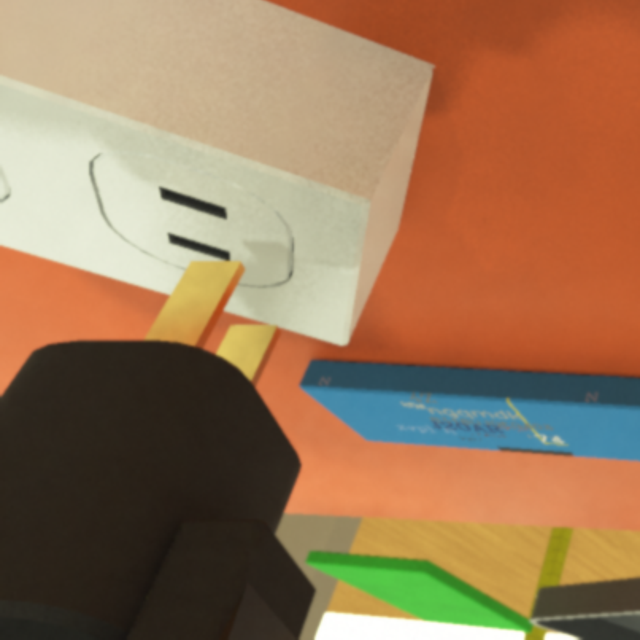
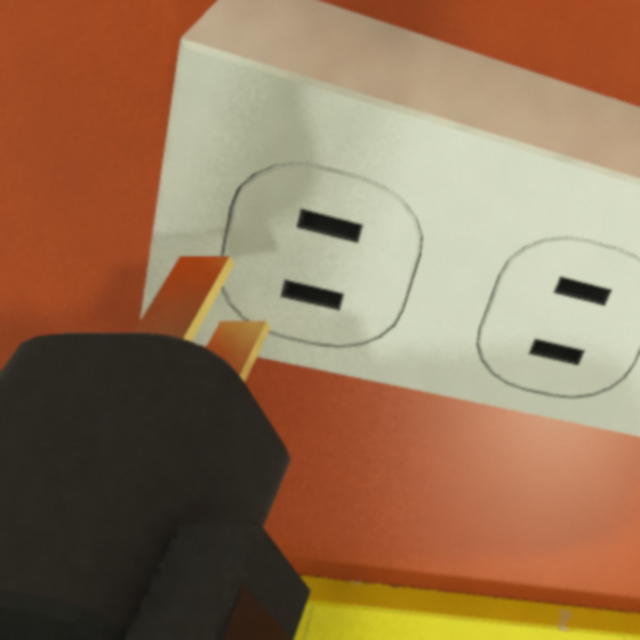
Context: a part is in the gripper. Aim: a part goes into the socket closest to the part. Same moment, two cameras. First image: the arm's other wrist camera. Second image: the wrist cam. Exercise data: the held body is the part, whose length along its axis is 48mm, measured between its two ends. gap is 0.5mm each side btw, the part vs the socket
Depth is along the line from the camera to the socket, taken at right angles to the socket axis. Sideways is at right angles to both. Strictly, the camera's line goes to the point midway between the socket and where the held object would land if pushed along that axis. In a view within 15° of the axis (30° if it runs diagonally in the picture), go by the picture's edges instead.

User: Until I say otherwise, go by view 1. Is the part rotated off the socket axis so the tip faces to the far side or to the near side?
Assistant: Far side
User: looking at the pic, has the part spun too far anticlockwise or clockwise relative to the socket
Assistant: anticlockwise
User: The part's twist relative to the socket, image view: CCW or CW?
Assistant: CCW
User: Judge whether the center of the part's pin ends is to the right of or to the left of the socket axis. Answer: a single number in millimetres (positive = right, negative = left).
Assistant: 8.5
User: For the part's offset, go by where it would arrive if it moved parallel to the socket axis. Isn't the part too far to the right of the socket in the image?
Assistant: Yes
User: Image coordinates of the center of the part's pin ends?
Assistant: [239, 296]
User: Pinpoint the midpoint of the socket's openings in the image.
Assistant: [196, 226]
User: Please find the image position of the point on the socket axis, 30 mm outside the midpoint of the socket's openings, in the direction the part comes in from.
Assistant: [72, 436]
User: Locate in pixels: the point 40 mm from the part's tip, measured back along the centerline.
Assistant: [78, 599]
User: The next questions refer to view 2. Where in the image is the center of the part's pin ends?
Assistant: [228, 291]
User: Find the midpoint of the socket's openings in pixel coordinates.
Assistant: [321, 261]
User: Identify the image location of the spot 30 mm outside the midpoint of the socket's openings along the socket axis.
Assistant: [255, 414]
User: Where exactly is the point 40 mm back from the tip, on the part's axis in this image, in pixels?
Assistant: [65, 590]
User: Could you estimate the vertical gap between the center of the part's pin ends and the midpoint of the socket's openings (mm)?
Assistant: 8.4 mm
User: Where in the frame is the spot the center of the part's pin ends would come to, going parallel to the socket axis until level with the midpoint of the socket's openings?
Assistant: [248, 254]
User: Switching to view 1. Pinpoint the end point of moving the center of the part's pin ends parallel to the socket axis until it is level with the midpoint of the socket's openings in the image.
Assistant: [267, 242]
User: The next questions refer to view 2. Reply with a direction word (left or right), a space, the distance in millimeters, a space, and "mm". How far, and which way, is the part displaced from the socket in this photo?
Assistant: left 8.8 mm
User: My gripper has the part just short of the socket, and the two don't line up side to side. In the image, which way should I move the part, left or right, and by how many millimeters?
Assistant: Right, 8.8 mm
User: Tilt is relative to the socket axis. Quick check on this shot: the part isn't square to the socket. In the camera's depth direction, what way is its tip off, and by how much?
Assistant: Toward the camera, 13°
